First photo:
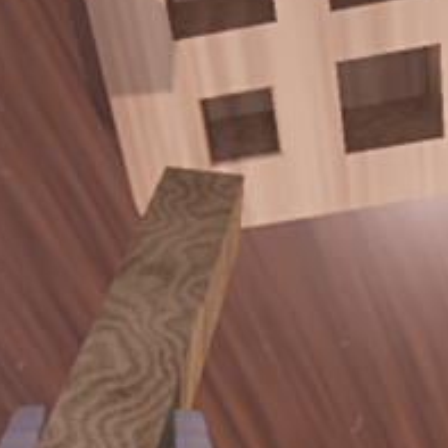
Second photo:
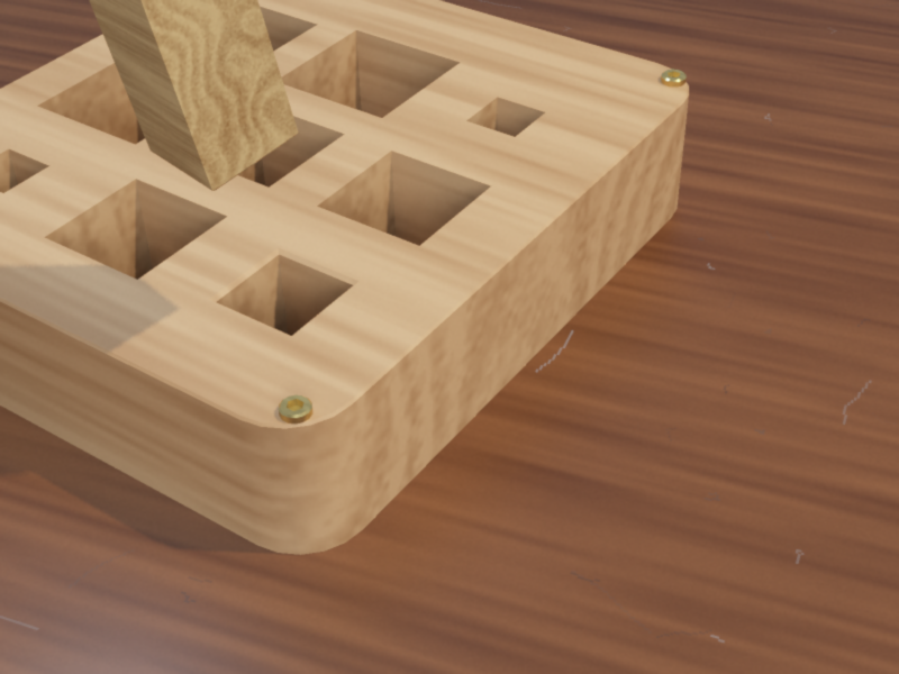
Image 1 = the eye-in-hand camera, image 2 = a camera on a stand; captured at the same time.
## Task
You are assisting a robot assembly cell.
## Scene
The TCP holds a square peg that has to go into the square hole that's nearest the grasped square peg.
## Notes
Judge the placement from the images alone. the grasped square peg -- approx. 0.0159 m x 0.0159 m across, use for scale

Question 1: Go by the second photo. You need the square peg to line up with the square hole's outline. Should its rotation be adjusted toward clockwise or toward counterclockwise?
It should be adjusted toward counterclockwise.

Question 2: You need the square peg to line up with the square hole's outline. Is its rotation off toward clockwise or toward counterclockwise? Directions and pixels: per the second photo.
It's off toward clockwise.

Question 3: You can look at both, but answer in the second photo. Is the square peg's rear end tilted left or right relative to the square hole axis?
left

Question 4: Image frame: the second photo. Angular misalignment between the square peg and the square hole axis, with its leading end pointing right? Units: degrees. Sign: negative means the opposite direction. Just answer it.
+10

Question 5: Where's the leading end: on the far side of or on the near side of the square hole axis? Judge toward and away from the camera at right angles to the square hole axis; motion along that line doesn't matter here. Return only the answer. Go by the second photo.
near side

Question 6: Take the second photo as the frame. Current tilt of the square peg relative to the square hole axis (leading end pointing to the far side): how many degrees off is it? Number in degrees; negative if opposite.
+5

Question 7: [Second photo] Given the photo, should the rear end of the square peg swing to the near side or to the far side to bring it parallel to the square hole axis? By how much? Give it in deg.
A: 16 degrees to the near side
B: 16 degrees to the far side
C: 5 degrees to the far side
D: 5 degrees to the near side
C

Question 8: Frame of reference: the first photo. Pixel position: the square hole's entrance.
(240, 127)

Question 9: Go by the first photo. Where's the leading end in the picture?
(203, 203)

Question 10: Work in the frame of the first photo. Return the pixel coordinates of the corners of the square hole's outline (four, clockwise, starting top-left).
(199, 100), (271, 87), (281, 153), (211, 164)

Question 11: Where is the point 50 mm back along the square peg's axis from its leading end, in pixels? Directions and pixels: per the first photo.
(152, 341)

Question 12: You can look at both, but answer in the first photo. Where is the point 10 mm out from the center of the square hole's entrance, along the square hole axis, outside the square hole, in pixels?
(242, 147)

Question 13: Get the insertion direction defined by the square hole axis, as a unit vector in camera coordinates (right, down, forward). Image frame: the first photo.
[0.01, -0.61, 0.79]

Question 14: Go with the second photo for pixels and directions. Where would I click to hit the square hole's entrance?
(284, 290)

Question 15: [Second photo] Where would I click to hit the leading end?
(225, 146)

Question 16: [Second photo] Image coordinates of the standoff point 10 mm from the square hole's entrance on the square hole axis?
(279, 240)

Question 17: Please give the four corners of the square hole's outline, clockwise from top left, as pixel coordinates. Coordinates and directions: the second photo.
(215, 298), (278, 250), (353, 281), (291, 332)

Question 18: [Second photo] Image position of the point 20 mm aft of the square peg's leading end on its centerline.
(184, 31)

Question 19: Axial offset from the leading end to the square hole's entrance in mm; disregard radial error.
32.1 mm

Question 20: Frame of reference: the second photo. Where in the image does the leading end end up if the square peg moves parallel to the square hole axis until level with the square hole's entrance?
(248, 318)

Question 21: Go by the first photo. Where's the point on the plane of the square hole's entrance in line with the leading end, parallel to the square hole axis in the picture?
(201, 134)

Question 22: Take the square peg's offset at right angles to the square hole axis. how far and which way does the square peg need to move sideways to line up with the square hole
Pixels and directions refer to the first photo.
9.0 mm right

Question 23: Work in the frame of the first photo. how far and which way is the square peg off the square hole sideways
9.0 mm left
